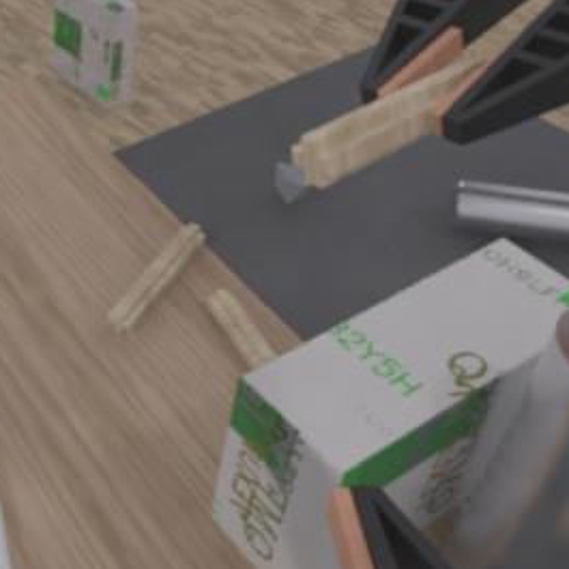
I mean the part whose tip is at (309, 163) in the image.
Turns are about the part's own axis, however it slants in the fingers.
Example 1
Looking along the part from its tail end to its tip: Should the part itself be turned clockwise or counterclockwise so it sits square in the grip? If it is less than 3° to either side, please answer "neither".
counterclockwise
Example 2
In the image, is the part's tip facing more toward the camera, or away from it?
toward
